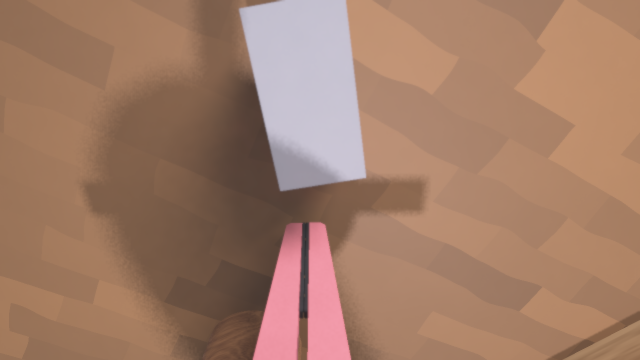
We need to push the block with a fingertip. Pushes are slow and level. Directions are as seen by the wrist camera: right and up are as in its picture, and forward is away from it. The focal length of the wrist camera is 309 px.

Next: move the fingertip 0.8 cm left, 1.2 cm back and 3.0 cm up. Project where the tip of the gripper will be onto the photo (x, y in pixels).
[284, 151]

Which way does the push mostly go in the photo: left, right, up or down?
up

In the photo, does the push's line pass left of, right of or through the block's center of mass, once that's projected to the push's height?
Left of it

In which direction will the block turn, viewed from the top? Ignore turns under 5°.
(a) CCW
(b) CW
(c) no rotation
b
